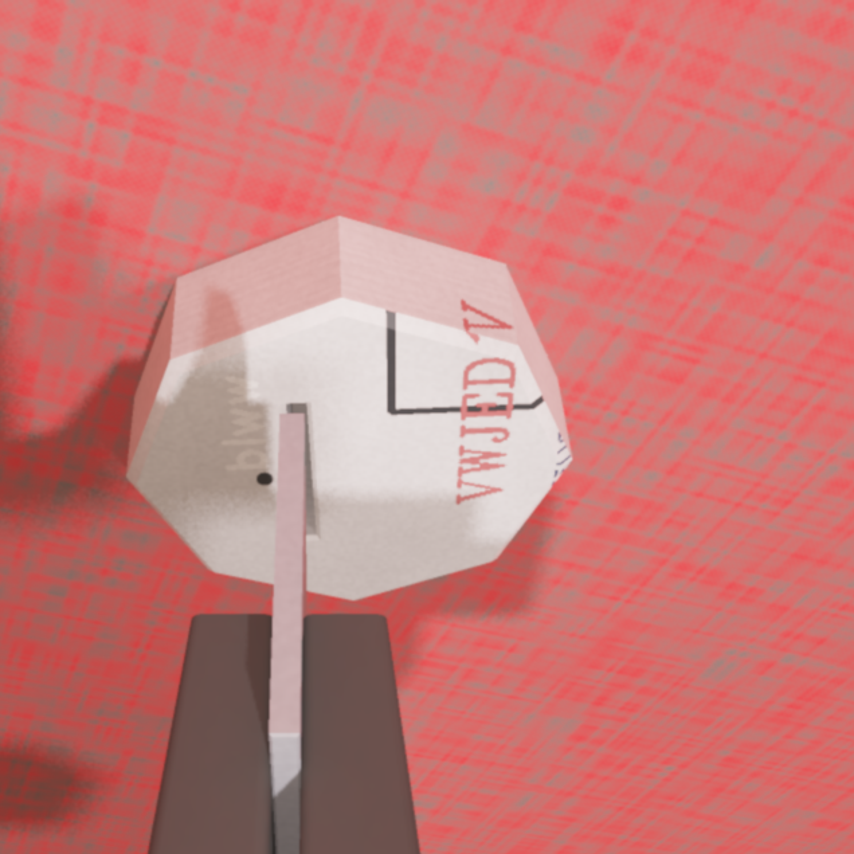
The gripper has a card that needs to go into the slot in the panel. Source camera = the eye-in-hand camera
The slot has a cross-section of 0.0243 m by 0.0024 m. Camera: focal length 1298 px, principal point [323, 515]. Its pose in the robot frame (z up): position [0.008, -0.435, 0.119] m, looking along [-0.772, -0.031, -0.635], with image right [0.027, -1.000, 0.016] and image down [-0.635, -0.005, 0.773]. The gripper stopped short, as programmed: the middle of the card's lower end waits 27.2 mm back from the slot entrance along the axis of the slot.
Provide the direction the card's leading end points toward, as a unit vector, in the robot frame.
[-0.04, -0.02, -1.00]
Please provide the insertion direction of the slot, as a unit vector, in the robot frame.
[0.00, 0.00, -1.00]
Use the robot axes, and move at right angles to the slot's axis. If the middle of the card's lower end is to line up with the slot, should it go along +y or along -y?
-y
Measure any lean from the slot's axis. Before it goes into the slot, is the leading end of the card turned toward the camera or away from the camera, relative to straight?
away
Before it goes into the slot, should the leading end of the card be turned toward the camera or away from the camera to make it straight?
toward
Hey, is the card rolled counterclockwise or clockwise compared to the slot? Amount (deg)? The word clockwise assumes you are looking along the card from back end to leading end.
Clockwise, 2.4°
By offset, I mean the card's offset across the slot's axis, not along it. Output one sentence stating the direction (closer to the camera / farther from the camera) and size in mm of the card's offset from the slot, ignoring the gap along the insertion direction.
The card is 26.9 mm closer to the camera.
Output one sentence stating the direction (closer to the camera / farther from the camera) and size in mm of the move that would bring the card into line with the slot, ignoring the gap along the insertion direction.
Move it 26.9 mm farther from the camera.
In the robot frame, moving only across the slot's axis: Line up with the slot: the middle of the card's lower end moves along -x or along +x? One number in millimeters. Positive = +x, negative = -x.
-26.9
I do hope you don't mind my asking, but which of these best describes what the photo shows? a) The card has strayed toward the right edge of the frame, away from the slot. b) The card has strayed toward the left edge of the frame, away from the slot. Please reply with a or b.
b
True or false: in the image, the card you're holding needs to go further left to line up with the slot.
False
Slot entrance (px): [302, 476]
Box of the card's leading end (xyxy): [279, 412, 307, 588]
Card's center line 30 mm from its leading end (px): [288, 798]
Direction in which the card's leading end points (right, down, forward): [0.00, -0.75, 0.67]
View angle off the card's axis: 47.8°
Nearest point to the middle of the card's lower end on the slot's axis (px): [303, 666]
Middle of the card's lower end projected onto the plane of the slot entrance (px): [293, 307]
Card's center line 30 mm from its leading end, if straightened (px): [295, 806]
